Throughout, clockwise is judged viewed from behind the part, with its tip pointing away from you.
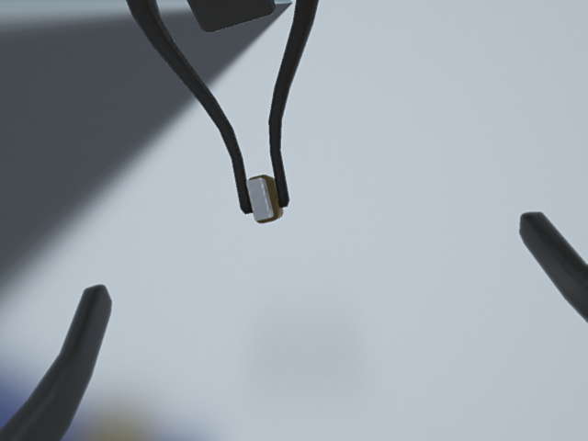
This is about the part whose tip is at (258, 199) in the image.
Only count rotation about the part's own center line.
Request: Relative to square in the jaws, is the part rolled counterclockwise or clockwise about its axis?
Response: clockwise
